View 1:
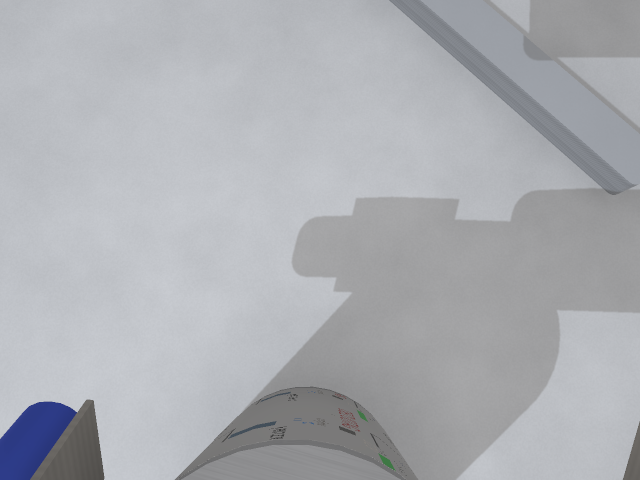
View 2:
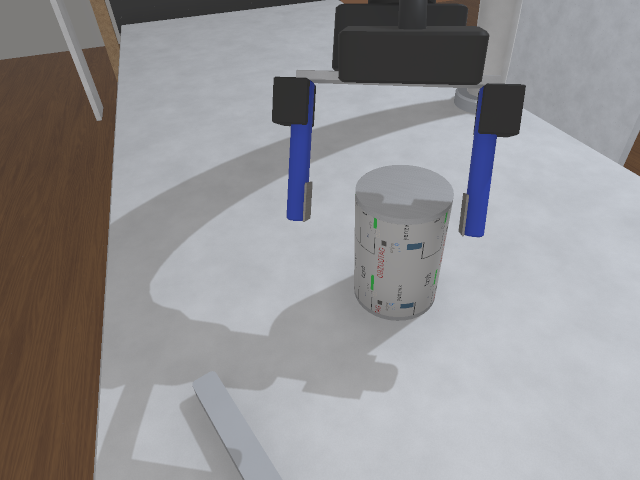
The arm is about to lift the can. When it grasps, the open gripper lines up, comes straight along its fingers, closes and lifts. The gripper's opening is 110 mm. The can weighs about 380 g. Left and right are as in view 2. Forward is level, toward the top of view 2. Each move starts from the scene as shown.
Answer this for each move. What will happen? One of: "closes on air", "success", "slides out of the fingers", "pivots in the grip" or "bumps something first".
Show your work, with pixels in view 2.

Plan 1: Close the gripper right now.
Open fingertips: [307, 220] and [459, 233]
Their height above the table: 99 mm
Way in: clear.
The fingers overlap it by 18 mm from their tips.
They meet a corner or a slope.
That's too steep for friction to hold.
Answer: slides out of the fingers

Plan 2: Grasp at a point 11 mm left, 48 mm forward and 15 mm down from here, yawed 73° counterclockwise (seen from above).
Open fingertips: [331, 244] and [385, 173]
Their height above the table: 85 mm
Way in: clear.
The fingers overlap it by 21 mm from their tips.
They meet a corner or a slope.
That's too steep for friction to hold.
Answer: slides out of the fingers

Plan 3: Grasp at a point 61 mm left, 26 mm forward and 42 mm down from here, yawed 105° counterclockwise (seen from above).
Open fingertips: [301, 210] and [304, 298]
Their height above the table: 57 mm
Way in: clear.
Between the pads: nothing. They close 41 mm to the side of it.
Answer: closes on air

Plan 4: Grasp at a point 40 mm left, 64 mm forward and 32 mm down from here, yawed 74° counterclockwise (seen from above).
Open fingertips: [296, 248] and [352, 180]
Their height above the table: 68 mm
Way in: clear.
Between the pads: nothing. They close 26 mm to the side of it.
Answer: closes on air
